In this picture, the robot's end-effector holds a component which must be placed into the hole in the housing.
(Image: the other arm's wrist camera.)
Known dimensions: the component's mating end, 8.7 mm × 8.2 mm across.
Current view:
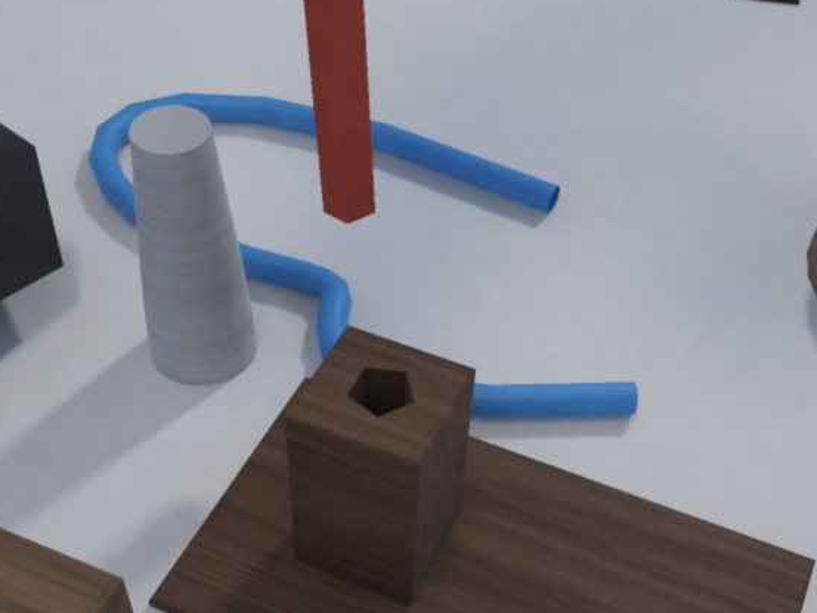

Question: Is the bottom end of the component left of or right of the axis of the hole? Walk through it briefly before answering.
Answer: Tip at (350, 207), hole at (382, 390)
Gap along the axis ≈ 0.5 mm
Pushed straight in, it lands at (350, 210)
Its miss has a component of 32.3 px left
Scale that way ≈ 6.4 px/mm
Offset = 32.3 / 6.4 = 5.0 mm
Answer: Left
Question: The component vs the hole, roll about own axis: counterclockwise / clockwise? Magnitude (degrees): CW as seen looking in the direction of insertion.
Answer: 3° counterclockwise
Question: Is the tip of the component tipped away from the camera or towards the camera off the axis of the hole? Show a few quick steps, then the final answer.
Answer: If it were straight, the component would be seen about 51° from end-on
It's seen about 55° from end-on
Its top leans 55 - 51 = 4° away from the camera, so its tip points towards the camera
Answer: Towards
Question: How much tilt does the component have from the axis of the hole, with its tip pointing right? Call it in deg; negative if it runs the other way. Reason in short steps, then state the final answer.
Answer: Tip at (350, 207)
30 mm back along its center line: (337, 35)
If it were straight, that would be at (348, 42)
The difference has a component of 11.2 px left
At about 6.84 px/mm, that's 11.2 / 6.84 = 1.6 mm
Its top leans asin(1.6 / 30) = 3° that way, so its tip points right
Answer: 3
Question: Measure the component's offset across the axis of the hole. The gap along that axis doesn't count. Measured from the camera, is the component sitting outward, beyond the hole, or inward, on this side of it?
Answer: Outward
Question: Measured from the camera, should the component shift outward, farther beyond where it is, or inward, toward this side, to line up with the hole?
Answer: Inward
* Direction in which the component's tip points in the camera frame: [0.03, 0.66, 0.75]
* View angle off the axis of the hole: 43°
